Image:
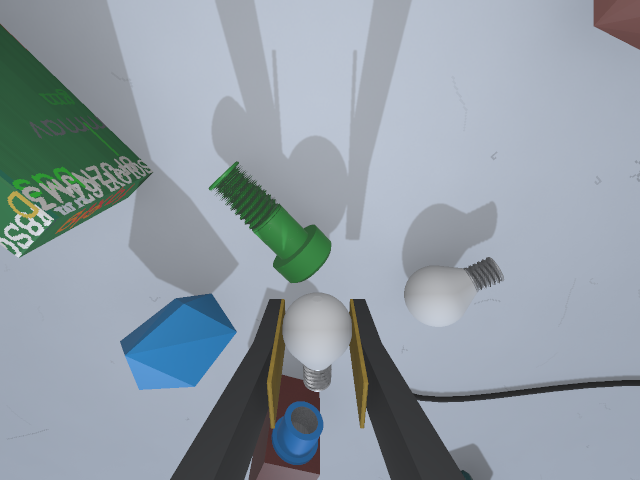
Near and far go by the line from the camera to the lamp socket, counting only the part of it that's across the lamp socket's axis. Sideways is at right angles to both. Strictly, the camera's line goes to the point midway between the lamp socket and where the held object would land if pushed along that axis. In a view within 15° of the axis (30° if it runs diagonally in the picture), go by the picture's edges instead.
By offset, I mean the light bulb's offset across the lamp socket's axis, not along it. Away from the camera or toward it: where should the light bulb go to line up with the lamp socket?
Away from it
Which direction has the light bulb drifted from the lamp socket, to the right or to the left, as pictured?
It has drifted to the left.
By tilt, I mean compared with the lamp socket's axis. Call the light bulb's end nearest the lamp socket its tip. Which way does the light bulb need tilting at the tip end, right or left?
Left
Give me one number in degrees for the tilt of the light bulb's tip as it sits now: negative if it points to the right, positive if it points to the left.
-19°
